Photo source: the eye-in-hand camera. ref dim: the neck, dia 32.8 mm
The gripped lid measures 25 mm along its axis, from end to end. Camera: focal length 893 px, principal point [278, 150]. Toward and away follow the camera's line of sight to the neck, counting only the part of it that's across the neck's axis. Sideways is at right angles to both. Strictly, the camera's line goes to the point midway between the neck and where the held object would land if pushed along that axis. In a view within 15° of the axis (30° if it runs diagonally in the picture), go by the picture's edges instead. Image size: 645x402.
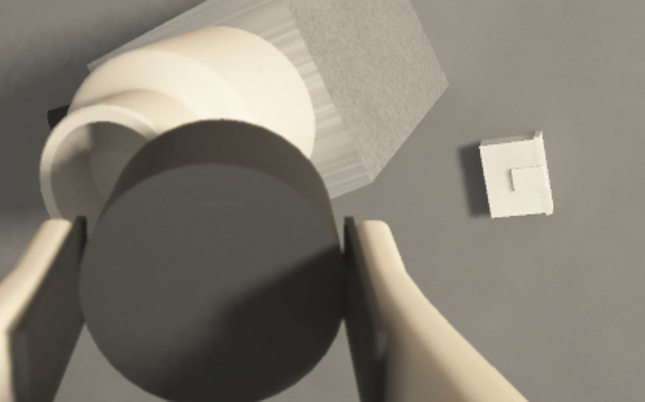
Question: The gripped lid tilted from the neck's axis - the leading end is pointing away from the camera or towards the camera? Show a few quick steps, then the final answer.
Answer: Leading end at [220, 226]
20 mm back along its center line: [215, 277]
If it were straight, that would be at [168, 273]
The difference has a component of 31.2 px towards the camera
At about 5.79 px/mm, that's 31.2 / 5.79 = 5.4 mm
Its rear end leans asin(5.4 / 20) = 16° that way, so its leading end points away from the camera
Final answer: Away
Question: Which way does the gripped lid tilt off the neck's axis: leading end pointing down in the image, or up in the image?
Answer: Up
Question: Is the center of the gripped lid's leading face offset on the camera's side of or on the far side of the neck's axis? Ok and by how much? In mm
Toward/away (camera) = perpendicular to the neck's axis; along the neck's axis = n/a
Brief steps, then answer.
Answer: Leading end at [220, 226], neck at [111, 189]
Gap along the axis ≈ 14.6 mm
Pushed straight on, it lands at [251, 199]
Its miss has a component of 108.0 px towards the camera
Scale that way ≈ 4.61 px/mm
Offset = 108.0 / 4.61 = 23.4 mm
Final answer: 23.4 mm to the camera's side
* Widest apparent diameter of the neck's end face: 164 px
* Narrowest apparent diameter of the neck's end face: 136 px
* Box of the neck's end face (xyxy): [40, 109, 185, 265]
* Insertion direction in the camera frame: [0.33, -0.26, 0.91]
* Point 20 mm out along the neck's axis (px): [53, 223]
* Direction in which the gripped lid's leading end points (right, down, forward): [-0.02, -0.28, 0.96]
